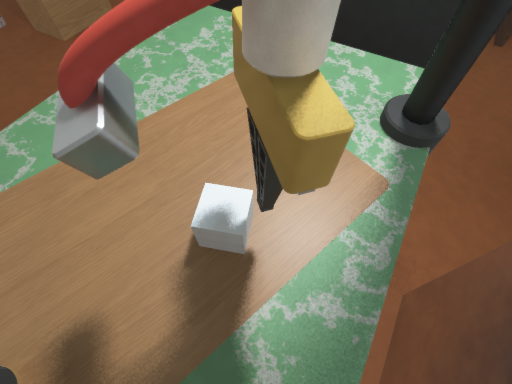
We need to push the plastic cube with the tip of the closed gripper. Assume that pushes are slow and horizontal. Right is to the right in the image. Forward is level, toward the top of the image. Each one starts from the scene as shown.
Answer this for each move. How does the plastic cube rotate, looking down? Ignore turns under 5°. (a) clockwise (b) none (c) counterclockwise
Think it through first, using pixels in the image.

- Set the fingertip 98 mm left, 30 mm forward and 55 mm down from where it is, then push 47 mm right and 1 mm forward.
Center of mass: (225, 219)
Path: (178, 205) to (219, 205)
Looking along the push, its line passes 26 mm left of the center of mass.
Pushing on the left turns it clockwise.
Answer: a

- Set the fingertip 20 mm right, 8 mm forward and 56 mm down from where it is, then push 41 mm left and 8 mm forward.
Center of mass: (225, 219)
Path: (281, 222) to (245, 216)
Looking along the push, its line passes 15 mm right of the center of mass.
Pushing on the right turns it counterclockwise.
Answer: c

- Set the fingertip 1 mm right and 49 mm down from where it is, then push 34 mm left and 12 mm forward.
Center of mass: (225, 219)
Path: (264, 226) to (233, 217)
Looking along the push, its line passes 9 mm right of the center of mass.
Pushing on the right turns it counterclockwise.
Answer: c
